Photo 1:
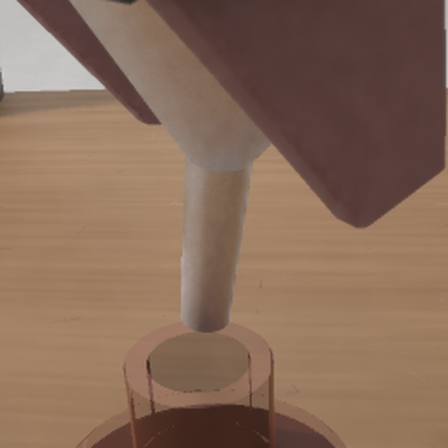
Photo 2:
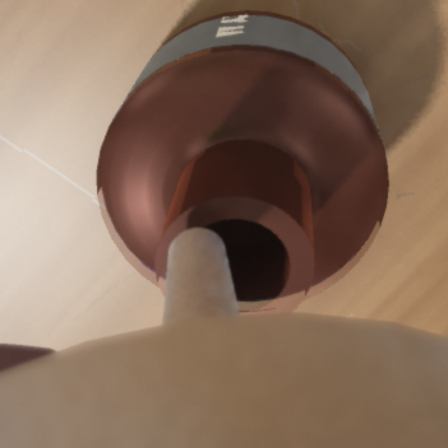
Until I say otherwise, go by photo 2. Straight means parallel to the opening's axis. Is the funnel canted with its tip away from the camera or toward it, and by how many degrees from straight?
Tip away from the camera, 5°
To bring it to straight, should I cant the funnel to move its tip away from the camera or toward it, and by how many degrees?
Tip toward the camera, 5°
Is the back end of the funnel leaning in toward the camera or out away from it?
toward
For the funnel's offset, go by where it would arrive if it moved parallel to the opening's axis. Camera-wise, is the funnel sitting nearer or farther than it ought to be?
nearer
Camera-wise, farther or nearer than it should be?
Nearer
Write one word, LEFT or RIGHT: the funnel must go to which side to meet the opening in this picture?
RIGHT
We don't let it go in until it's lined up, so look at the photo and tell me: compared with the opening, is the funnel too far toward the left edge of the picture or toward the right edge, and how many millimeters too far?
Toward the left edge, 5.0 mm
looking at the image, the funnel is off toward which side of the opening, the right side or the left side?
the left side
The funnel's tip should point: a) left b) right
b
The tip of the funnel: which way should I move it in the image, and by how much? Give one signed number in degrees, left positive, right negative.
-8°
